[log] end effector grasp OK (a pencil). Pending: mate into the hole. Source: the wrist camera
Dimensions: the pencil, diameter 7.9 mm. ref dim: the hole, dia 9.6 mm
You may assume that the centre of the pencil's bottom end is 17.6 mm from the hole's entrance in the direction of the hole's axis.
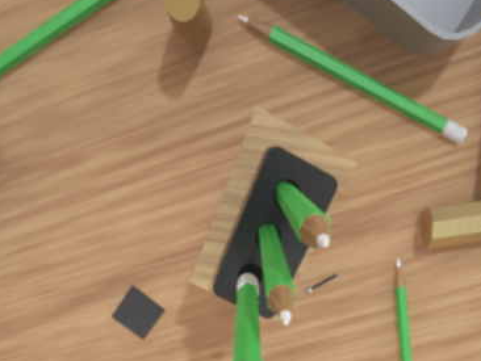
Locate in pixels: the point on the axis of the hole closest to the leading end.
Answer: (250, 287)

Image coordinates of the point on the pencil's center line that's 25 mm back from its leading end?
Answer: (247, 301)

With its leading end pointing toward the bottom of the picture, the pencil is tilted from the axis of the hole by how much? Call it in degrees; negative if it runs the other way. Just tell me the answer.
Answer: 0

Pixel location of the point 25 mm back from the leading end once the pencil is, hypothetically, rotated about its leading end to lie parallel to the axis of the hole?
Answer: (247, 301)

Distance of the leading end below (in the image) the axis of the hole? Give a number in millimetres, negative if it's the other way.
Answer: -1

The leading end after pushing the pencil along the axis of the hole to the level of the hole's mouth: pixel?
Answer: (247, 273)

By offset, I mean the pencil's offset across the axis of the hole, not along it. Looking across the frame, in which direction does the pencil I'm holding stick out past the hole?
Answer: To the left.

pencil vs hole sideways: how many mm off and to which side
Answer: 1 mm, left

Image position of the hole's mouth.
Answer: (250, 276)

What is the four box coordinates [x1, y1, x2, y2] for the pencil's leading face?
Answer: [240, 275, 255, 291]

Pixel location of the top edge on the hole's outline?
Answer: (250, 264)

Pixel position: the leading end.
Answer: (247, 283)
